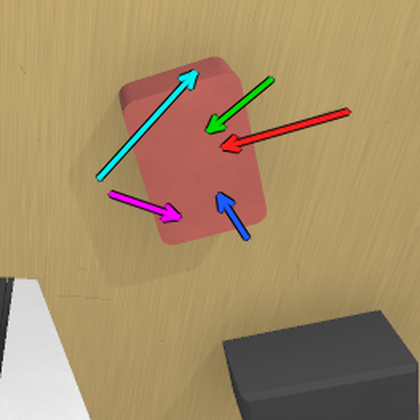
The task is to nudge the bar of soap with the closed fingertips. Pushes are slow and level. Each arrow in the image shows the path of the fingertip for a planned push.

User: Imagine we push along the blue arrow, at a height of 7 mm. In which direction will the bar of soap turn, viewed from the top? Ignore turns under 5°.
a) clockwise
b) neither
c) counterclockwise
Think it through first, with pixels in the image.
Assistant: The push goes from (246, 237) to (219, 195).
In the image, it goes mostly up.
The center of mass is at (192, 154). Projected to the push's height, it's at (190, 149).
The push's line passes through the center of mass.
Pushing up, through the center of mass, slides it with almost no turn.
Answer: b
